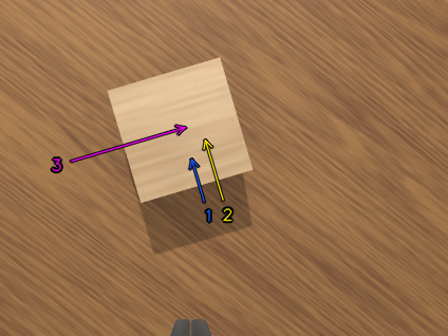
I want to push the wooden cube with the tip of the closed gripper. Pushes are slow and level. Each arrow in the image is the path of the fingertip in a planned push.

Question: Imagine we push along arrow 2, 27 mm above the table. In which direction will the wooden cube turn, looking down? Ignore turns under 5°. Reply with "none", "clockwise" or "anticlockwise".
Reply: anticlockwise
